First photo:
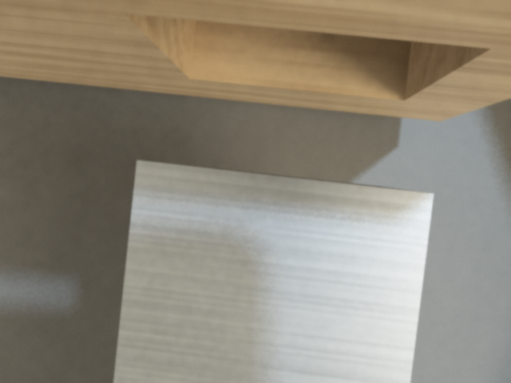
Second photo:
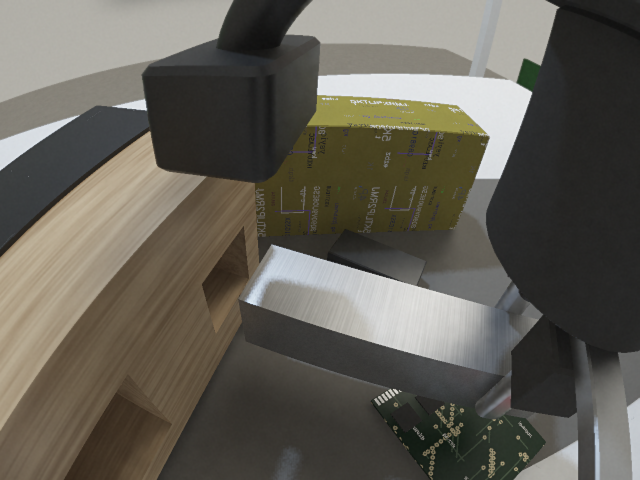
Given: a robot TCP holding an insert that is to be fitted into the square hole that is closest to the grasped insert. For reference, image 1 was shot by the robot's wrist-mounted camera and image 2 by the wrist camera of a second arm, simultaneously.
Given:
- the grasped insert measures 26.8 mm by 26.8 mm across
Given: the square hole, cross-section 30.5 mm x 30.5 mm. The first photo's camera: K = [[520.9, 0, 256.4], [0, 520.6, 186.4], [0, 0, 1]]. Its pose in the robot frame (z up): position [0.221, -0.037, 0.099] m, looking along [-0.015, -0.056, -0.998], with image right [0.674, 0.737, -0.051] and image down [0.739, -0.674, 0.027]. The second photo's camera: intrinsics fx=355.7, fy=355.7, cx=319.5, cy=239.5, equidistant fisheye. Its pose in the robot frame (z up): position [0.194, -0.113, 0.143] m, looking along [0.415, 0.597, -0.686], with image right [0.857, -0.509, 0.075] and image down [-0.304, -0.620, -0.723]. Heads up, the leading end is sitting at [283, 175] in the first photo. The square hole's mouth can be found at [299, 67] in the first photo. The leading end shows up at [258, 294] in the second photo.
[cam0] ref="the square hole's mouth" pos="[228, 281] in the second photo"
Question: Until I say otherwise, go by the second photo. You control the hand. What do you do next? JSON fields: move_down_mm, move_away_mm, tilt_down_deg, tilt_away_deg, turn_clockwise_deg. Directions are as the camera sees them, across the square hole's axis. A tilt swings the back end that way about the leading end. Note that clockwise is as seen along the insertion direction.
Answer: {"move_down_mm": -1.1, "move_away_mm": -0.8, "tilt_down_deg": 0, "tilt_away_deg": 0, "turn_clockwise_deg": 0}

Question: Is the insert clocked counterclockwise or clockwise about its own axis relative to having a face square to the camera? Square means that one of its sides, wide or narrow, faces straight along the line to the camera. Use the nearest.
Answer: clockwise
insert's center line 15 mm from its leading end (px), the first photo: [268, 303]
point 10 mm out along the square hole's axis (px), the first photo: [289, 156]
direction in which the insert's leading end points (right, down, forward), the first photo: [0.11, -0.99, -0.03]
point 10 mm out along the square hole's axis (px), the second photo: [252, 289]
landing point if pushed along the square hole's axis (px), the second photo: [228, 284]
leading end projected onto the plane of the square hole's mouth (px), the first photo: [295, 69]
